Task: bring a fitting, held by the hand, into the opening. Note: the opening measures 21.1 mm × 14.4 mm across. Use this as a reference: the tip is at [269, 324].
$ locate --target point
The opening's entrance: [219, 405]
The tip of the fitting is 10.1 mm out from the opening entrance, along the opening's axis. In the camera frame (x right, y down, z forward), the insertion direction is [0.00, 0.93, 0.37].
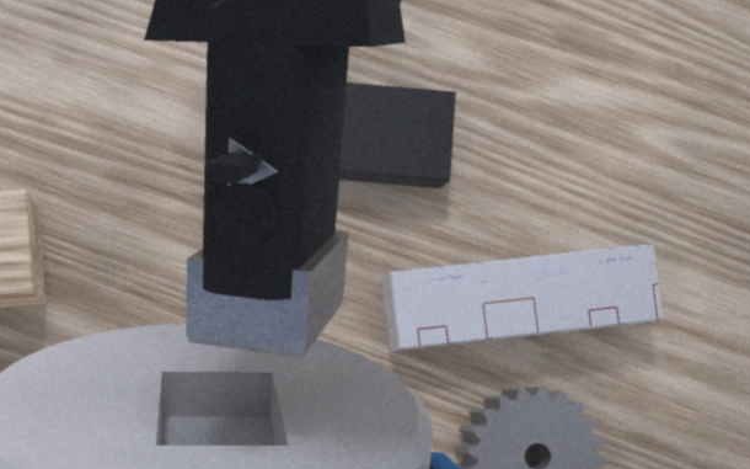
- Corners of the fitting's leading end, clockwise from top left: [190, 342], [241, 296], [339, 308], [302, 358]
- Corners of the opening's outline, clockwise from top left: [161, 371], [272, 372], [288, 445], [155, 445]
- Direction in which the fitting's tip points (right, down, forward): [-0.02, 0.93, 0.36]
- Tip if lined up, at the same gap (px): [220, 325]
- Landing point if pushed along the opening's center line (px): [266, 403]
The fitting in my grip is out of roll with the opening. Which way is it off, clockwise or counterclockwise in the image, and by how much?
Clockwise, by 20°.
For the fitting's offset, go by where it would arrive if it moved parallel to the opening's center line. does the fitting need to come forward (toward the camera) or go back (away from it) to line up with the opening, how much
forward, 0.9 mm
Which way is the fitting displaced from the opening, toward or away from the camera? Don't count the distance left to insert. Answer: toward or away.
away
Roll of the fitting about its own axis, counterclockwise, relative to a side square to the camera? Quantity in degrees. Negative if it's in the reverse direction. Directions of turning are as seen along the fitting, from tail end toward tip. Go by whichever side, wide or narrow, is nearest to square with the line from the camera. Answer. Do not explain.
-15
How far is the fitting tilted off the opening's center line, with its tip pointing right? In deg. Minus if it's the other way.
-1
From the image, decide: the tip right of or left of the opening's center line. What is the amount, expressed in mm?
5.6 mm right
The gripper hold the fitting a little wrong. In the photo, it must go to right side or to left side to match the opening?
Left side
